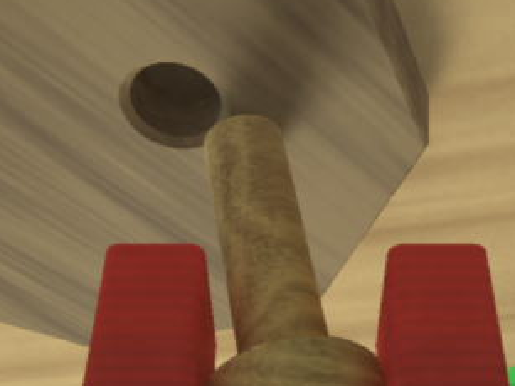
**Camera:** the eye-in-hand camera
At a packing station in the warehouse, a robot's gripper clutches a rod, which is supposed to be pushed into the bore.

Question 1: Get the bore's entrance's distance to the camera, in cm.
9.9 cm
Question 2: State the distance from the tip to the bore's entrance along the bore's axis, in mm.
1.1
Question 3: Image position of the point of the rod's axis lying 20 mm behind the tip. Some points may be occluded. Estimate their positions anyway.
(271, 285)
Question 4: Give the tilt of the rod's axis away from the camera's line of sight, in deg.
46
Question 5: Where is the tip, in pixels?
(242, 139)
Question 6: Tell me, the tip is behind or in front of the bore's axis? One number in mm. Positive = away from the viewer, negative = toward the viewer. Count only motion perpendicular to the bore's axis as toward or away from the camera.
1.0
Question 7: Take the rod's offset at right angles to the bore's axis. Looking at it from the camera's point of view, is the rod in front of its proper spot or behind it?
behind
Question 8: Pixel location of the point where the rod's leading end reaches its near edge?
(248, 114)
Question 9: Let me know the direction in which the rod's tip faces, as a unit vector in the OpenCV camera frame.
[-0.17, -0.83, 0.52]
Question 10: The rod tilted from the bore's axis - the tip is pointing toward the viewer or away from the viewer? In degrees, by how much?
0°
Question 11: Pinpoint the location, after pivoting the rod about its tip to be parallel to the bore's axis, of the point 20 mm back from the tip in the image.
(216, 279)
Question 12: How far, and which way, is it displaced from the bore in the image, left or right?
7.9 mm right
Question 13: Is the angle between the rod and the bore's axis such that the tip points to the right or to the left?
Left
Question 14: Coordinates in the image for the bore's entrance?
(174, 106)
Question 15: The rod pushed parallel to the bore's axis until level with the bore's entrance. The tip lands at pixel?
(243, 132)
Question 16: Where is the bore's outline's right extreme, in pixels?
(220, 118)
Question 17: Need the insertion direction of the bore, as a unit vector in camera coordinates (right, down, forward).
[0.09, -0.81, 0.58]
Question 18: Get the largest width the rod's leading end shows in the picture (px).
65
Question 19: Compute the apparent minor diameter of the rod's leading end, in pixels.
46
